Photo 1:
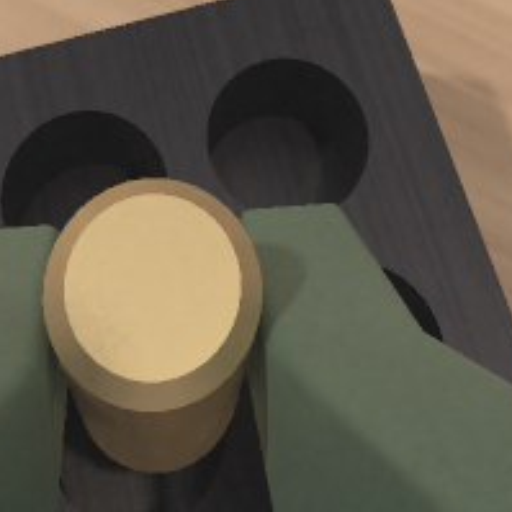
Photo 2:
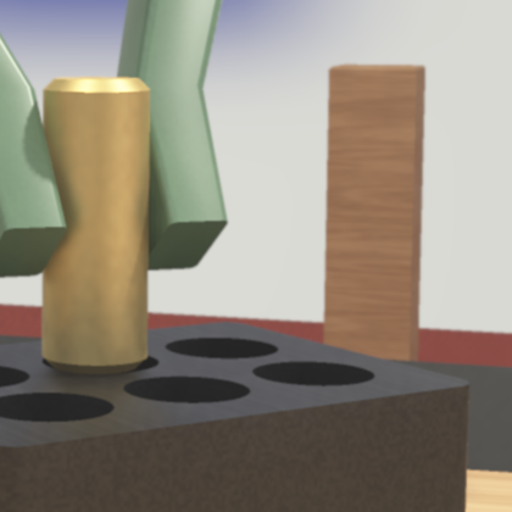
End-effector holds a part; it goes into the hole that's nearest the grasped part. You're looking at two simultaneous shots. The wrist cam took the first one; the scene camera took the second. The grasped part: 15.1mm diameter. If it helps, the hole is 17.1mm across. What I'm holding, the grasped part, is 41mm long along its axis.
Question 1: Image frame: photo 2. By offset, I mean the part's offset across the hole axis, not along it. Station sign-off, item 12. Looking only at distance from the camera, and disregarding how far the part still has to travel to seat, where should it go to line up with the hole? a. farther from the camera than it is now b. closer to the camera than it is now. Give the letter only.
a
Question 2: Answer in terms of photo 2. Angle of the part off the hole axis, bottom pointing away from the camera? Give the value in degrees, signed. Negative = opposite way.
0.0
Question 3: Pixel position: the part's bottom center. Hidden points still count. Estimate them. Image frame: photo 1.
(157, 382)
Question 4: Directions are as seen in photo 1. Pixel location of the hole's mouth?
(136, 423)
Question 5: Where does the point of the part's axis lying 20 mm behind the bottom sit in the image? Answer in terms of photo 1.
(155, 342)
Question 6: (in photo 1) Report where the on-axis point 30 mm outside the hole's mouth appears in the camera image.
(127, 367)
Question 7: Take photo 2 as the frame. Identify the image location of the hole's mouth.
(100, 361)
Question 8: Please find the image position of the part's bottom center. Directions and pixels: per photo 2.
(94, 365)
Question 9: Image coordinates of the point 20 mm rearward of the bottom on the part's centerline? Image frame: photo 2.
(95, 227)
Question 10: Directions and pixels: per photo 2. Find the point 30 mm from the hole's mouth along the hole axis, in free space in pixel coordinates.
(102, 155)
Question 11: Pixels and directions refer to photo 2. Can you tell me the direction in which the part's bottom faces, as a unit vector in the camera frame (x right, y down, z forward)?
[0.00, 0.99, 0.10]
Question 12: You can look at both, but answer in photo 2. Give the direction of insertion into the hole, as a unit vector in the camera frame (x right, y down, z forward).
[0.00, 0.99, 0.10]
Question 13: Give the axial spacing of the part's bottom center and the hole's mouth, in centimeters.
0.01
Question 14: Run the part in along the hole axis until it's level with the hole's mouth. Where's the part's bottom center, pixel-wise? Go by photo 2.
(94, 366)
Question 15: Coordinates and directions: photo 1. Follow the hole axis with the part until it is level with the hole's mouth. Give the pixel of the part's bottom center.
(157, 383)
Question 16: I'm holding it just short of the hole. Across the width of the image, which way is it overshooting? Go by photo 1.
To the right.
